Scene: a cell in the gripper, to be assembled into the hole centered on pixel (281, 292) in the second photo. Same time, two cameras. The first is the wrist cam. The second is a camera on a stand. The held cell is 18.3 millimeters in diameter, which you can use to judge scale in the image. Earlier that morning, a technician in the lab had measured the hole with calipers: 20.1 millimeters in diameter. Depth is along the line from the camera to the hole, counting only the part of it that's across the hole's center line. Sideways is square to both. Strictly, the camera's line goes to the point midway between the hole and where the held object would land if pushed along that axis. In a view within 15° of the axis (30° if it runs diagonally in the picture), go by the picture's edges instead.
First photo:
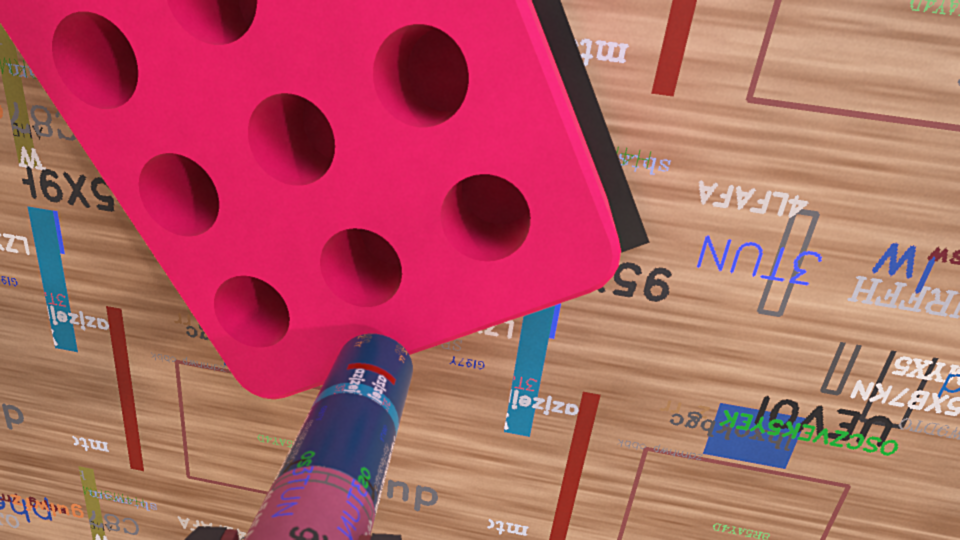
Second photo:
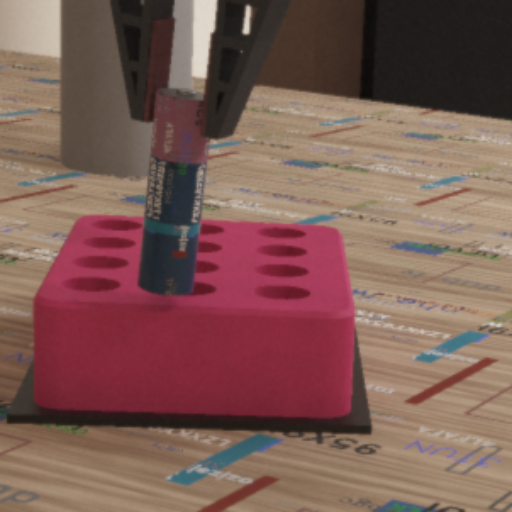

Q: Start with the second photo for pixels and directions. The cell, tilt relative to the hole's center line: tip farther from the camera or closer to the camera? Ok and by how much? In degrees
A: 3° farther
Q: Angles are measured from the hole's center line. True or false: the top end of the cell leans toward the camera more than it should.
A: True
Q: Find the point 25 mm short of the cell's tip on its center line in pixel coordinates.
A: (172, 215)
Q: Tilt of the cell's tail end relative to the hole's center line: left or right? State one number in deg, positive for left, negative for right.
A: -5
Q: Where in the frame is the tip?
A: (165, 288)
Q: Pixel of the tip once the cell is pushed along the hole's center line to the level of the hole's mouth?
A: (165, 303)
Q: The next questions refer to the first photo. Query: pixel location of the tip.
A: (375, 366)
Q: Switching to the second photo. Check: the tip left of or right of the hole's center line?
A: Left
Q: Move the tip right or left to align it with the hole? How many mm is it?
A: 39.1 mm right
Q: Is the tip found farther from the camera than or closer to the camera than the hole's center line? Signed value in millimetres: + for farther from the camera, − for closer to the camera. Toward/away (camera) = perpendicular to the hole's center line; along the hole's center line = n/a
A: -21.5
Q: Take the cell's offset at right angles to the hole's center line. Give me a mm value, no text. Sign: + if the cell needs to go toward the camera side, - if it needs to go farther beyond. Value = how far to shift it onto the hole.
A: -21.5
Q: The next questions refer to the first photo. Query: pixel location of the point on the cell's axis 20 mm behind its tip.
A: (355, 417)
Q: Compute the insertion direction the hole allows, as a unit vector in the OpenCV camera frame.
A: [0.13, -0.37, 0.92]
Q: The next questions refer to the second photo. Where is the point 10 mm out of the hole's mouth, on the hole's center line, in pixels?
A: (282, 264)
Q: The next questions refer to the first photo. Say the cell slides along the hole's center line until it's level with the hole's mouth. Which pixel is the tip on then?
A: (382, 354)
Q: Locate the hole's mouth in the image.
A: (485, 218)
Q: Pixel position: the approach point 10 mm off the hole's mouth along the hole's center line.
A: (479, 233)
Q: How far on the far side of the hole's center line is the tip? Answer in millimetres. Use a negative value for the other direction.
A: 44.2
